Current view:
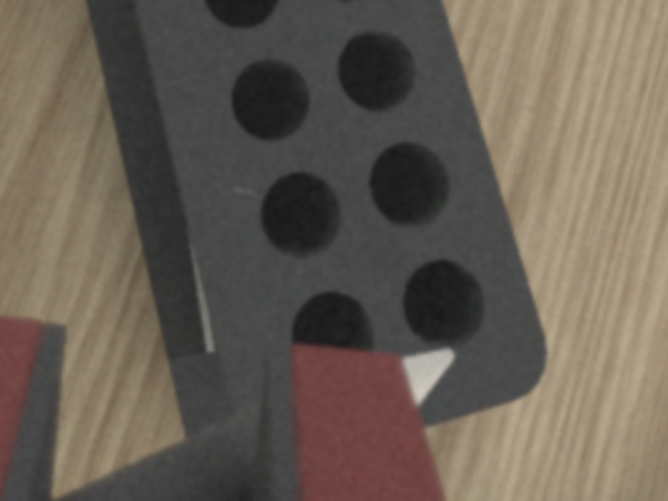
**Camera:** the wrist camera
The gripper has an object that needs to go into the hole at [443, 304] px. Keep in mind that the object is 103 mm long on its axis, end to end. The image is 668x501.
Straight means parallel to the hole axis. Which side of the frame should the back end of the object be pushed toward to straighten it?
Right
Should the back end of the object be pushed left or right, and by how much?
Right, 18°
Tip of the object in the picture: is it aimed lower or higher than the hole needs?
lower
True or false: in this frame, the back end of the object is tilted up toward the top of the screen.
True
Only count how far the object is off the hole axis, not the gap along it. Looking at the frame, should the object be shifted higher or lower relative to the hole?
Higher
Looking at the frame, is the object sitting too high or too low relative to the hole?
Too low
